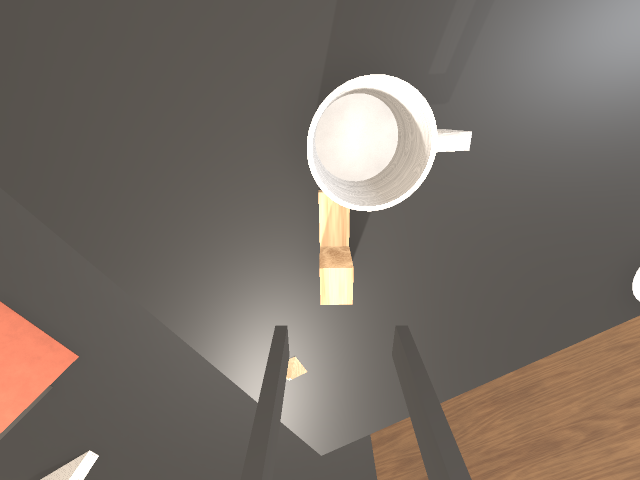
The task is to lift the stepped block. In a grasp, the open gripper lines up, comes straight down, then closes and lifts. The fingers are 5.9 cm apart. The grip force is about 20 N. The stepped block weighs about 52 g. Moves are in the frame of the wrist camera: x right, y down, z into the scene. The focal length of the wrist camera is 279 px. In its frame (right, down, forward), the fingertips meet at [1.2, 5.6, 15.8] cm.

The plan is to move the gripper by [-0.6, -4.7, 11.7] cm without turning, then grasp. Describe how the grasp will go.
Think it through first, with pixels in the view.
Open fingertips: [295, 249] and [355, 249]
Their height above the table: 2.4 cm
Way in: clear.
The fingers overlap it by 3.3 cm from their tips.
Width at the pads: 2.9 cm
Once gripped, the pads press on it head-on.
Weight: about 52 g
Center of mass: [334, 259], 0.7 cm horizontally from the middle of where it's gripped
The pads can hold that.
Answer: It's held firmly, and lifts cleanly.
